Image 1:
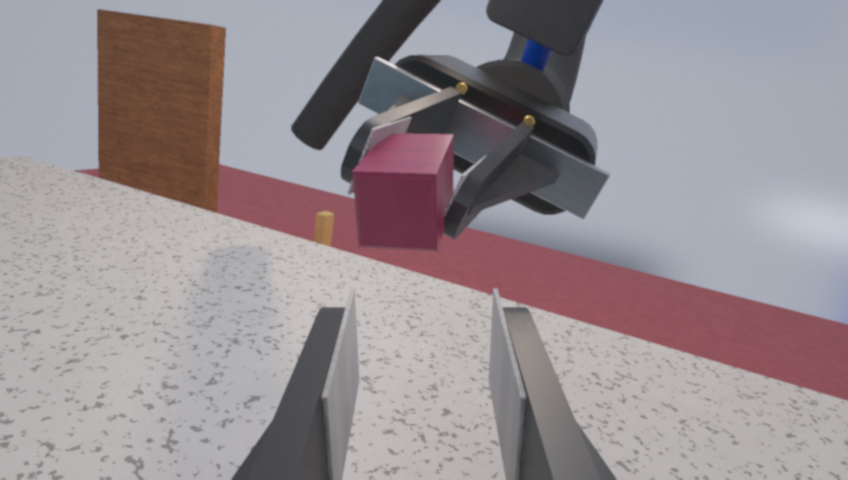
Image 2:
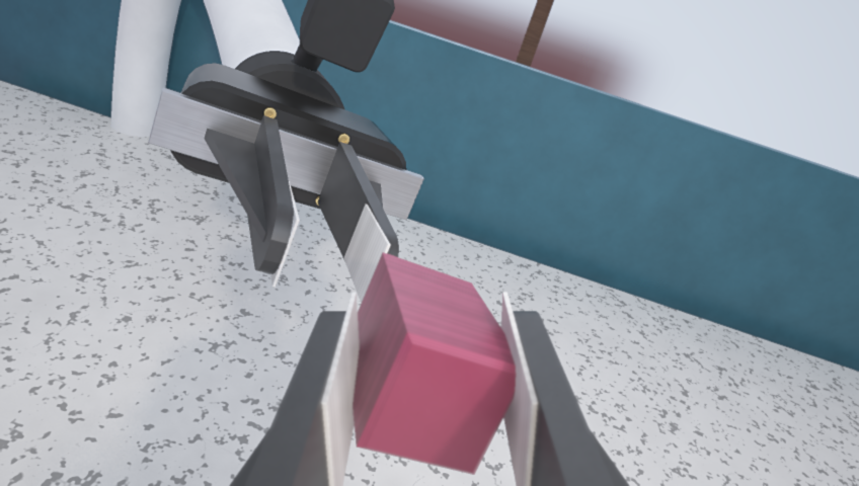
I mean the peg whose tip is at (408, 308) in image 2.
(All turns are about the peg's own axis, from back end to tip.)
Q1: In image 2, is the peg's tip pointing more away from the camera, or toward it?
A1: Away
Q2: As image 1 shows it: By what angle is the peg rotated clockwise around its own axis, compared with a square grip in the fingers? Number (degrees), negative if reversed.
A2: -23
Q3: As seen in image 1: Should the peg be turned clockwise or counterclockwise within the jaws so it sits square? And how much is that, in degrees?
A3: Clockwise, 23°
